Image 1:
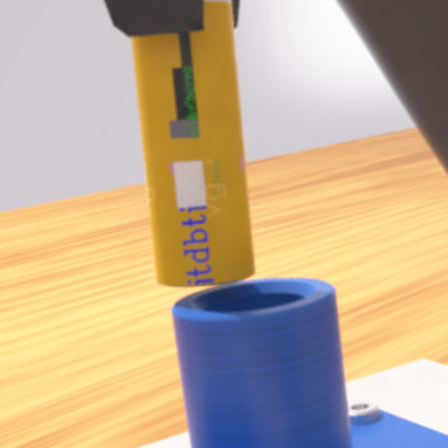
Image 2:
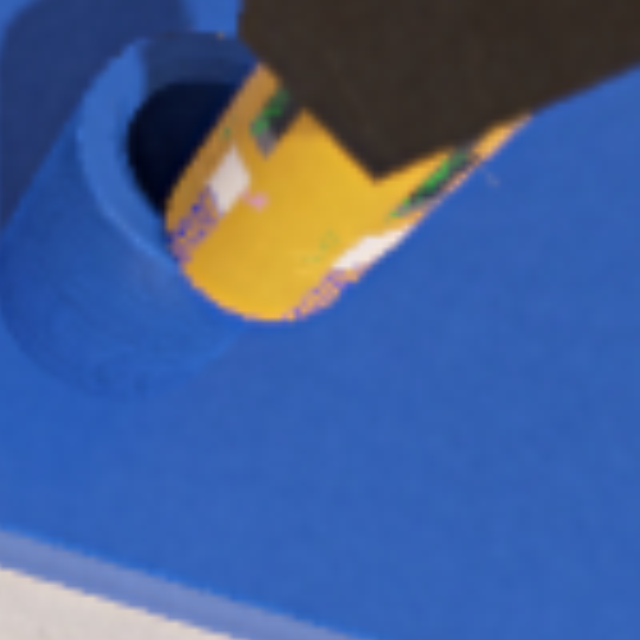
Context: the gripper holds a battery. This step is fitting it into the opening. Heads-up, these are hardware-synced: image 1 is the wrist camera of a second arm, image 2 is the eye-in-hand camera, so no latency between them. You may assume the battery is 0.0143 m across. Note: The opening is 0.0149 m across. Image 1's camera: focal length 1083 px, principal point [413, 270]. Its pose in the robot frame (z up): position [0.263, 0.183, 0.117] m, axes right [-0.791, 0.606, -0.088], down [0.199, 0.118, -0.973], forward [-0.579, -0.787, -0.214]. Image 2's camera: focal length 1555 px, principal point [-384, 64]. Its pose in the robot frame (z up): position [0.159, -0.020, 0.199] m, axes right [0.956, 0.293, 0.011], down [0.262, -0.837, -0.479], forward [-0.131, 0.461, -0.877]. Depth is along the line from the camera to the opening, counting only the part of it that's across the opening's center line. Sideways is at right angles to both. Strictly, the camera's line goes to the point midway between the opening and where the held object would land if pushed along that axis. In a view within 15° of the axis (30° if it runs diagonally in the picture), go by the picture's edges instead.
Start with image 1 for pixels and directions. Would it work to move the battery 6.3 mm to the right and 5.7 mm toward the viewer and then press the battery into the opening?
No. Tilt the battery's tail end 3° toward the viewer, pivoting on its tip. Then make that move, and slide it straight in.
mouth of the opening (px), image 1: [253, 295]
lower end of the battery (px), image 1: [206, 279]
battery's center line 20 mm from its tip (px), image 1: [193, 142]
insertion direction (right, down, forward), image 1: [0.09, 0.97, 0.21]
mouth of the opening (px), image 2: [220, 149]
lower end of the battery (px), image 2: [258, 235]
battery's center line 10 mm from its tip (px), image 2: [301, 185]
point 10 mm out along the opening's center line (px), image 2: [266, 93]
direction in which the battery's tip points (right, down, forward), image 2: [0.05, 0.47, 0.88]
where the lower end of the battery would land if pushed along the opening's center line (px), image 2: [248, 245]
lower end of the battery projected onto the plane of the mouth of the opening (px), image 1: [208, 293]
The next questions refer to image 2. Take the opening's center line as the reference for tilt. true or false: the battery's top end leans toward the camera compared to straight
true
